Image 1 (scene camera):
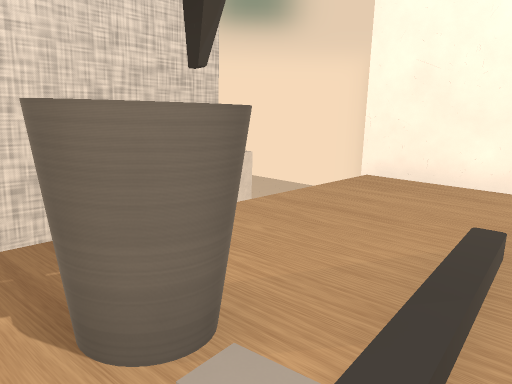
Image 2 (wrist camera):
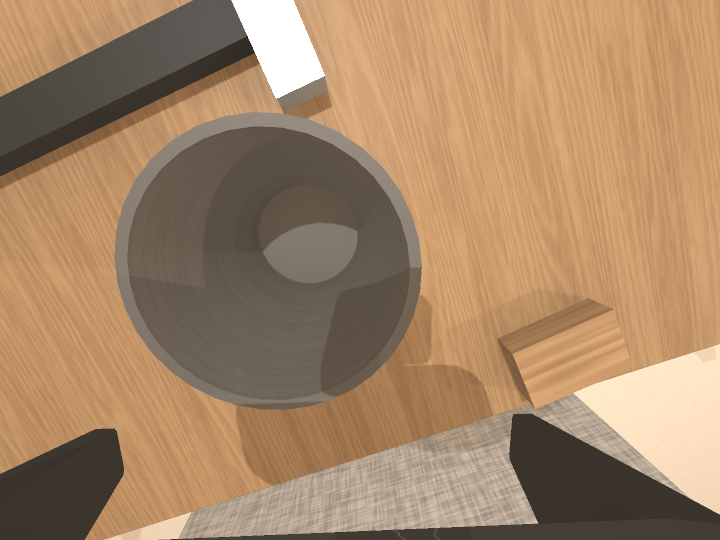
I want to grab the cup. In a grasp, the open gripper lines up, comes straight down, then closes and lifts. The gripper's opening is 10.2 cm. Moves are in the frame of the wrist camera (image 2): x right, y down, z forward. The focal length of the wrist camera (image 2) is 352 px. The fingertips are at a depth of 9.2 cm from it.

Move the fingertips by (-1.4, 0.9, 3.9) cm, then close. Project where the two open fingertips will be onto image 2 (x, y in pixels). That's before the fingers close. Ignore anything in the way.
(155, 421) and (429, 412)

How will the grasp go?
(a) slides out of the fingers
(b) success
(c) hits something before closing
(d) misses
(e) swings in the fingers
d
